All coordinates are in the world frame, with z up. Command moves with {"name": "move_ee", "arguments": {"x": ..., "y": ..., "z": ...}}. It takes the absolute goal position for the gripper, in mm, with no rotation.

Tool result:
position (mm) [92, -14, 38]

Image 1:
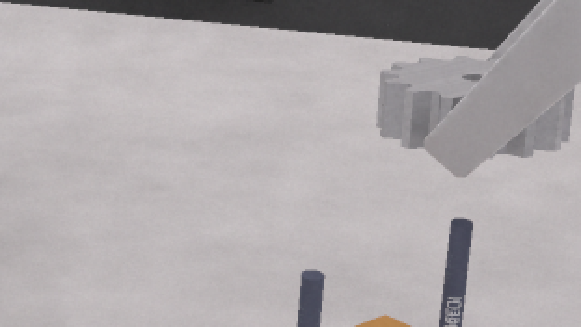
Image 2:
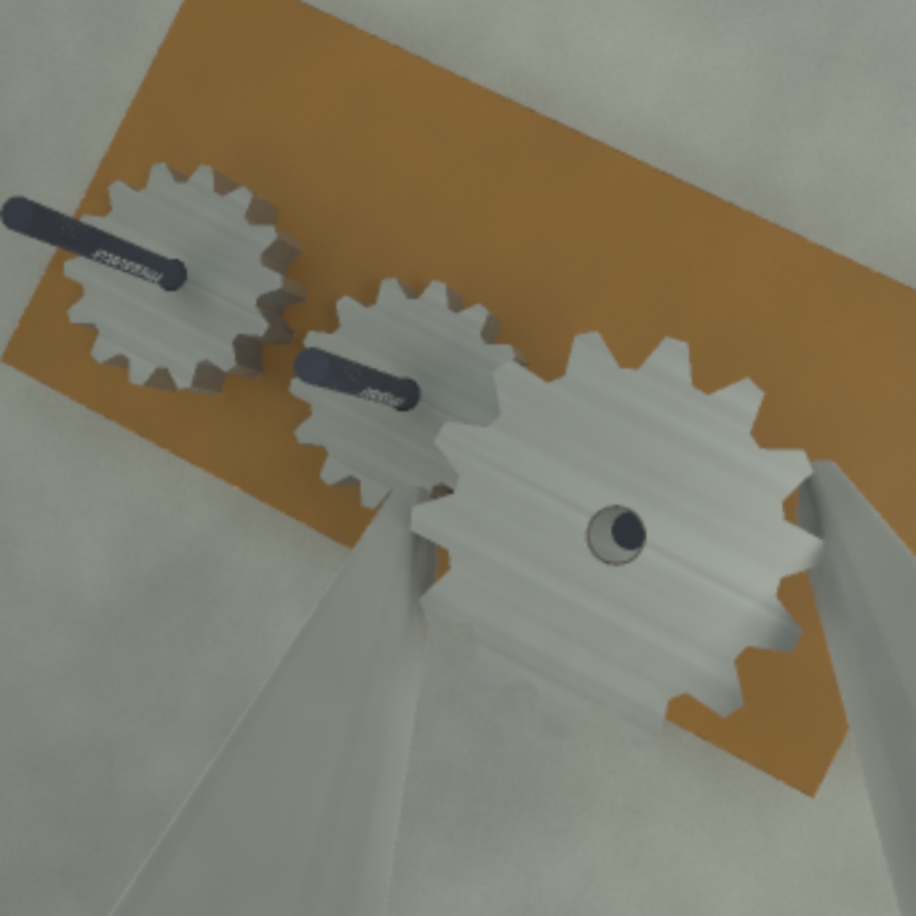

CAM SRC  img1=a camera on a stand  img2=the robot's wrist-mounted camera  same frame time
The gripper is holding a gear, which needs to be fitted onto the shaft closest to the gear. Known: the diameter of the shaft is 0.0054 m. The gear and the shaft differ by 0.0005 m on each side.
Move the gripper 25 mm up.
{"name": "move_ee", "arguments": {"x": 92, "y": -14, "z": 63}}
